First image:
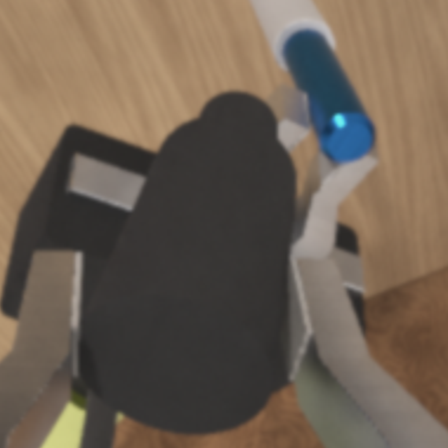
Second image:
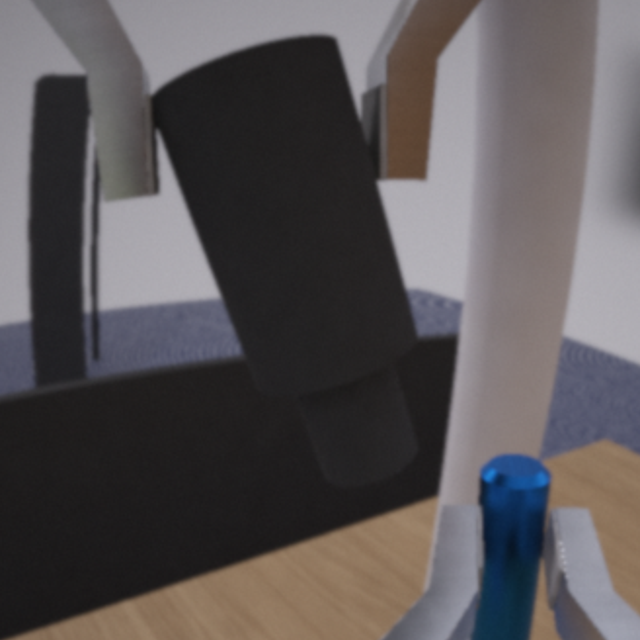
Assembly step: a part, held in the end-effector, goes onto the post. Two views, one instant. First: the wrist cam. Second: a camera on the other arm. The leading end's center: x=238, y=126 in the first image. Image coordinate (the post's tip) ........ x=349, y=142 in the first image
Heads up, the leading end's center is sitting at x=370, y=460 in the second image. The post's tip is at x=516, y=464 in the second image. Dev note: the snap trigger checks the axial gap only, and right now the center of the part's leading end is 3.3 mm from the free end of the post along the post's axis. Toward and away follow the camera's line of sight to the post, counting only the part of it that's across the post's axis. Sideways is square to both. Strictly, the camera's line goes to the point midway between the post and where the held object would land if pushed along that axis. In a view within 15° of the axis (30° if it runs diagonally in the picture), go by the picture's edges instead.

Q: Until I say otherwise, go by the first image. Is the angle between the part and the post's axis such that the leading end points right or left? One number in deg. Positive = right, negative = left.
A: 14

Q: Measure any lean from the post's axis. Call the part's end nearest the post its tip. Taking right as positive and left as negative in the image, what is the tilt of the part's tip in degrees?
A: 14°

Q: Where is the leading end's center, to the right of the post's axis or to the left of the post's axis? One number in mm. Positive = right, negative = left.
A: -26.6

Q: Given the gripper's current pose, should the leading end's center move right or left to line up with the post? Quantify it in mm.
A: Right, 26.6 mm

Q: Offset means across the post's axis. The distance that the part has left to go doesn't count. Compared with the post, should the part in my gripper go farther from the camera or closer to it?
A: It should go farther from the camera.
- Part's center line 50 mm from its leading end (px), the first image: x=206, y=249
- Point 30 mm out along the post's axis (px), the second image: x=525, y=334
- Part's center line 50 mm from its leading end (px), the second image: x=296, y=234
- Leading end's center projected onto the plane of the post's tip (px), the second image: x=371, y=474
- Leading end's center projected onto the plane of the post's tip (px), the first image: x=236, y=119

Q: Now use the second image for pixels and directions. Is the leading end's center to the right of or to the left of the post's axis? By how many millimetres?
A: Left, 32.2 mm

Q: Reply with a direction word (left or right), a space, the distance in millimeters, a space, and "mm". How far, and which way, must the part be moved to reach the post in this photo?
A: right 32.2 mm

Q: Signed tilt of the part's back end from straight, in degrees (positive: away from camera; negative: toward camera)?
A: -6°
